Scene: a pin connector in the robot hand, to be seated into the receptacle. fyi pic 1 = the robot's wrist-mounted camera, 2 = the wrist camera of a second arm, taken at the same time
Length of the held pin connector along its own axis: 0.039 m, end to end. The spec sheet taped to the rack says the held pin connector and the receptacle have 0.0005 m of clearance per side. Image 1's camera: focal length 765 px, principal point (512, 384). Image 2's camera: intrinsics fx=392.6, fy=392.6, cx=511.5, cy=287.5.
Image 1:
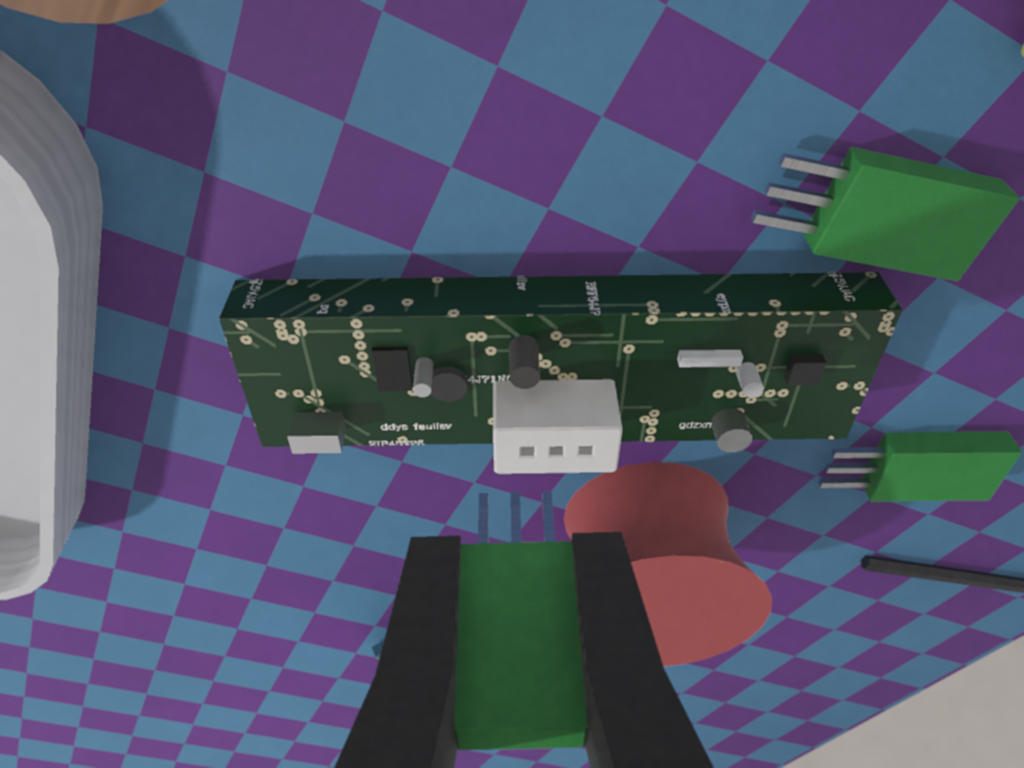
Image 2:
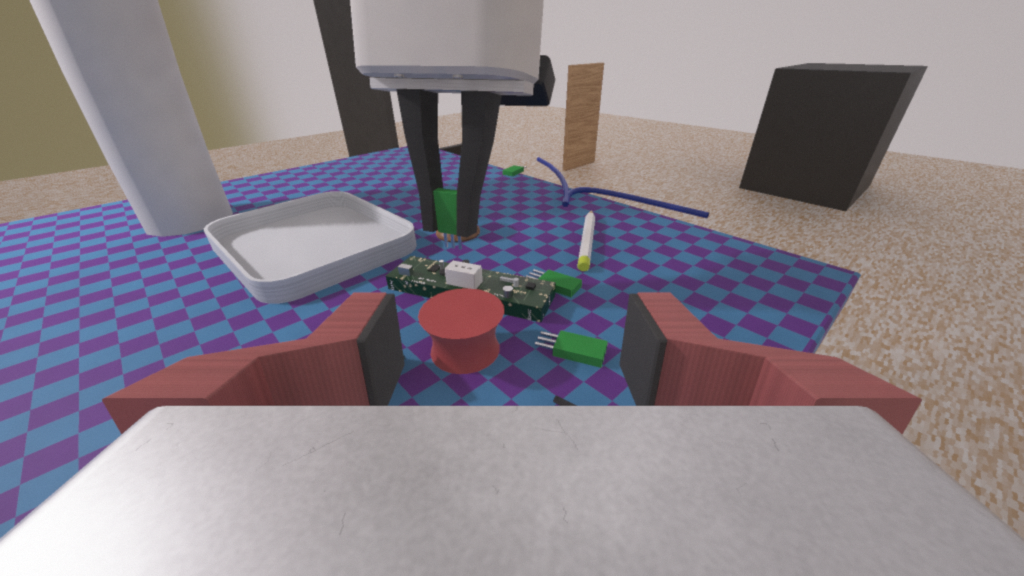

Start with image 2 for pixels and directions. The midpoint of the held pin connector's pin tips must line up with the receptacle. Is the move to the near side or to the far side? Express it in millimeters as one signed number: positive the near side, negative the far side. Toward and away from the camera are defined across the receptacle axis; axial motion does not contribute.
6.1
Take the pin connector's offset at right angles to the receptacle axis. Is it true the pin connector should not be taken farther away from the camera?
Yes
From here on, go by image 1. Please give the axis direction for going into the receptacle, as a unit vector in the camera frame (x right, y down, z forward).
[-0.02, -0.68, 0.73]
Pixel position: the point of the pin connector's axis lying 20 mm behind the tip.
(517, 606)
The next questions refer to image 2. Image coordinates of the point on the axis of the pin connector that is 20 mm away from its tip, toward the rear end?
(450, 219)
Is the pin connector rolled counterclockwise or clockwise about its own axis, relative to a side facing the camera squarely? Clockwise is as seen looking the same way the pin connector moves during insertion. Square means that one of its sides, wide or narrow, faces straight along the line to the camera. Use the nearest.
clockwise
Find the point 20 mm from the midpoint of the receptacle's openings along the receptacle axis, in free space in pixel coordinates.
(460, 239)
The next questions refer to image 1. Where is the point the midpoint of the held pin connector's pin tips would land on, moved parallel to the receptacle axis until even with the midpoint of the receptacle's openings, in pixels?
(513, 442)
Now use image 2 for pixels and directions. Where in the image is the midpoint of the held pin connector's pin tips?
(453, 247)
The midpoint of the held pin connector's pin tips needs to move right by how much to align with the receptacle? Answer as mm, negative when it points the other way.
5.1
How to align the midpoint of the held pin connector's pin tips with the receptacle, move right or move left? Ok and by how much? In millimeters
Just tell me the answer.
right, 5.1 mm
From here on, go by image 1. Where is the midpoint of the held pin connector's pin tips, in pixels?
(515, 495)
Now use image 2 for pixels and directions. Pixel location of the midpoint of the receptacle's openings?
(463, 266)
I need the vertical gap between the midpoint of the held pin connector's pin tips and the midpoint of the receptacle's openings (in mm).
11.5 mm
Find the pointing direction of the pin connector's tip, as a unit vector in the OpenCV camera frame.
[0.01, 0.84, 0.54]
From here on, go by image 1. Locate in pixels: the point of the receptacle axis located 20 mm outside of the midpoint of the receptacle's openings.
(564, 548)
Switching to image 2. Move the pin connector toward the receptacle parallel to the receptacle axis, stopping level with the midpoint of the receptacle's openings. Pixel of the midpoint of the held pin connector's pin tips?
(455, 263)
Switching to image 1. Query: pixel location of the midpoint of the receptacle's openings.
(556, 452)
